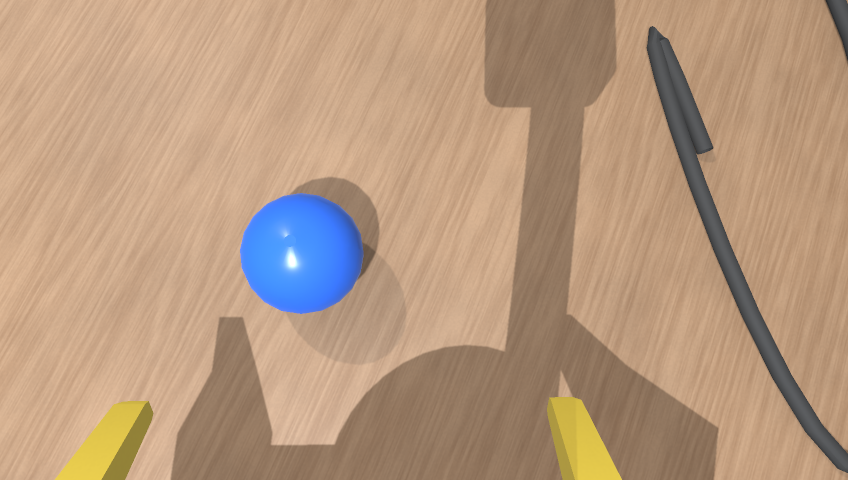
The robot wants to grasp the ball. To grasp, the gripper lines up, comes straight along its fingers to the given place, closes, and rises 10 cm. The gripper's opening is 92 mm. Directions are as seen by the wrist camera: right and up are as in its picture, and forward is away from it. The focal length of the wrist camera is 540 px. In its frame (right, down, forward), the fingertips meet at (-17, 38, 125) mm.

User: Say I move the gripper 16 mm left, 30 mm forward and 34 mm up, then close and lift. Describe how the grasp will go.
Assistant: It's held firmly, and lifts cleanly.

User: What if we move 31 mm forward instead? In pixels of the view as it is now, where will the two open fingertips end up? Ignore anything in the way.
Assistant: (205, 374) and (523, 371)

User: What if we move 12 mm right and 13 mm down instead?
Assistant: (202, 461) and (598, 456)

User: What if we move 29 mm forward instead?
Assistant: (203, 374) and (524, 371)

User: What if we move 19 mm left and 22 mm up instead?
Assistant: (67, 311) and (465, 308)

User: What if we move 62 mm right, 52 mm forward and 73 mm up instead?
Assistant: (420, 136) and (698, 136)

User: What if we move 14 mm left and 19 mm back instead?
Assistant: (27, 438) and (498, 433)
